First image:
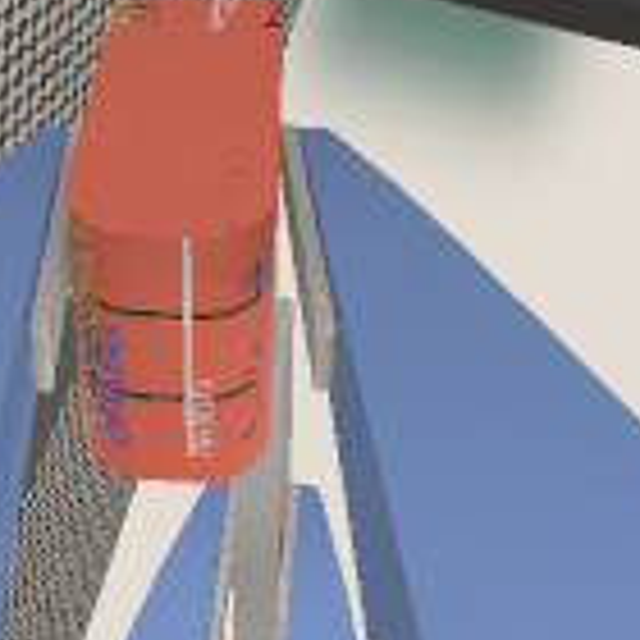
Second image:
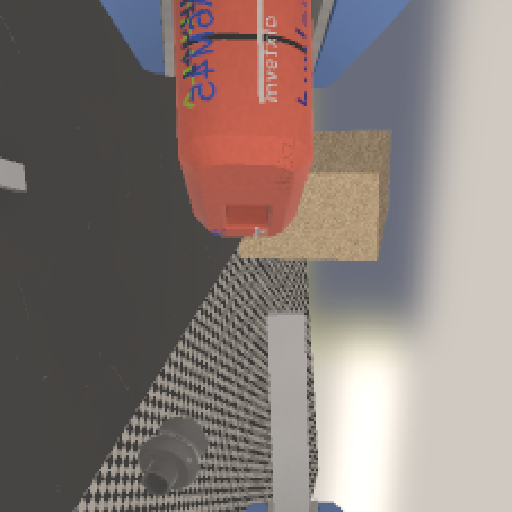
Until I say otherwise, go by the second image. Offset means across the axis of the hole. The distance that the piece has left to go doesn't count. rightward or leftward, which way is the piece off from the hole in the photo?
rightward

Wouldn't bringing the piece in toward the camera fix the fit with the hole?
Yes

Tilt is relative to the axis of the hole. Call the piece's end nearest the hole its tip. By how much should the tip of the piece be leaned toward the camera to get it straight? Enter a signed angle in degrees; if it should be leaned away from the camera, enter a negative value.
-2.2°

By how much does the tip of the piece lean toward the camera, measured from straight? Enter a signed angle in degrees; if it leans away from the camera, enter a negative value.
2.2°
